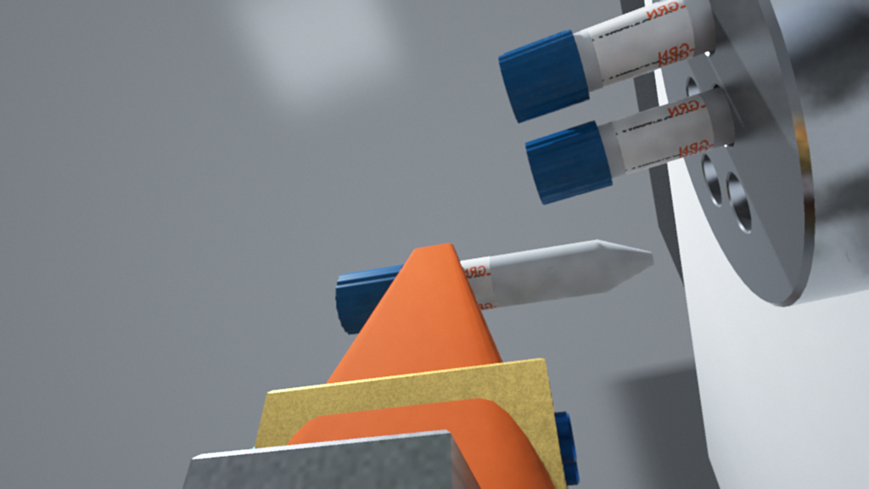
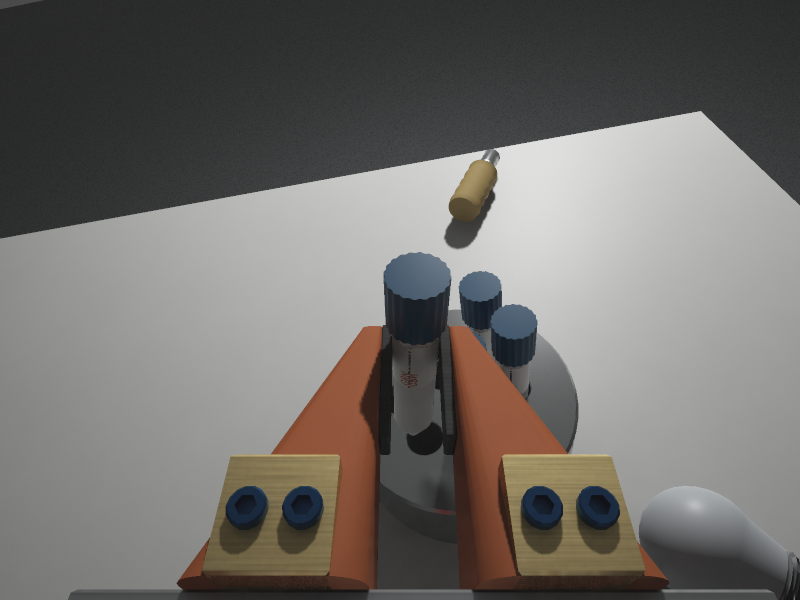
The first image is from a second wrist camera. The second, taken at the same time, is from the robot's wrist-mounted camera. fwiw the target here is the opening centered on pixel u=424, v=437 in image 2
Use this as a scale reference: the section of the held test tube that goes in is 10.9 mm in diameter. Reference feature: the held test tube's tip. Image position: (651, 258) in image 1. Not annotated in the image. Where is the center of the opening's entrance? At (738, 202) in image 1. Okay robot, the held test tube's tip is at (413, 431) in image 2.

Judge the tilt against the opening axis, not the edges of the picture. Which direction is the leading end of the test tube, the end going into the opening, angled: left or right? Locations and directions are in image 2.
left
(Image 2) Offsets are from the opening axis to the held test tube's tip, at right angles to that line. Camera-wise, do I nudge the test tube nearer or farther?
farther
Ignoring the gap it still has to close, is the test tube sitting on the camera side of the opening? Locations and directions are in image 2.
Yes
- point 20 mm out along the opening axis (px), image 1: (634, 229)
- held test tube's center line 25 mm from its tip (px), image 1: (527, 277)
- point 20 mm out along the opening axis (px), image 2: (416, 407)
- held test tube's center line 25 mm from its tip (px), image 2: (414, 385)
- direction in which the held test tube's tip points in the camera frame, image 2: [0.00, 0.67, 0.74]
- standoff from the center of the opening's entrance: 18.7 mm
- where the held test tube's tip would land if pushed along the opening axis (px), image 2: (421, 458)
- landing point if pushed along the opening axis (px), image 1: (753, 233)
